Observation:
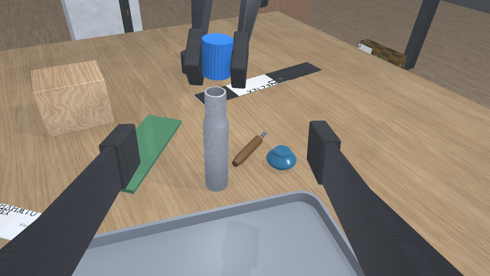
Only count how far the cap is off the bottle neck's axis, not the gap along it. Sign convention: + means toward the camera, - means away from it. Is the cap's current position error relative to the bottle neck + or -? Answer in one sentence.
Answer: The error is -.
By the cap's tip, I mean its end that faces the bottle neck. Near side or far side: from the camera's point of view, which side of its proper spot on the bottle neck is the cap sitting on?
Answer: Far side
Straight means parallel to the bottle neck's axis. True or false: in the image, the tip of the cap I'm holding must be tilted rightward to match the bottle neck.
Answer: True
